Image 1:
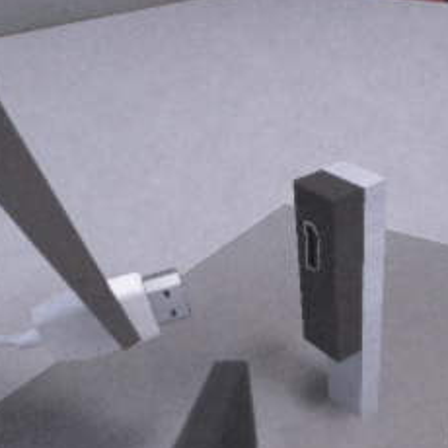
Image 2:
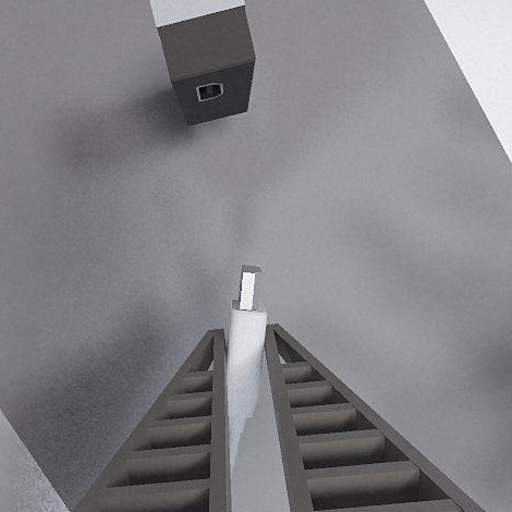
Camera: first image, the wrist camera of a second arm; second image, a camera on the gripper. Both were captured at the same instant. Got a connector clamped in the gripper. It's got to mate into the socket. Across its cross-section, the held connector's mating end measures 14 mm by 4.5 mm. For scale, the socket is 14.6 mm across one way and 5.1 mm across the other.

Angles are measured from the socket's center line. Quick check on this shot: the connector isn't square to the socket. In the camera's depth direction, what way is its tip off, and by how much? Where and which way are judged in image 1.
Toward the camera, 18°
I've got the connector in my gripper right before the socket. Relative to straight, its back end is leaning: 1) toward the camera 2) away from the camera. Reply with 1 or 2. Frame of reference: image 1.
2
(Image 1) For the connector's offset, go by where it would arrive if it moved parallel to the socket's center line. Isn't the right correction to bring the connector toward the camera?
No
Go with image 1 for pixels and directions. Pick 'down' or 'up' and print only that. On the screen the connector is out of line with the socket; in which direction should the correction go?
down
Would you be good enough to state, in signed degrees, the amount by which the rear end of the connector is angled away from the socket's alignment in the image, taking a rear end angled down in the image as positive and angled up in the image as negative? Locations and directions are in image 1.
-8°
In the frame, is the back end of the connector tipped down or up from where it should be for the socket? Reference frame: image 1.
up
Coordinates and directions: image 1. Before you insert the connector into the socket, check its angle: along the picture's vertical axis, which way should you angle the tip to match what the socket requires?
Up
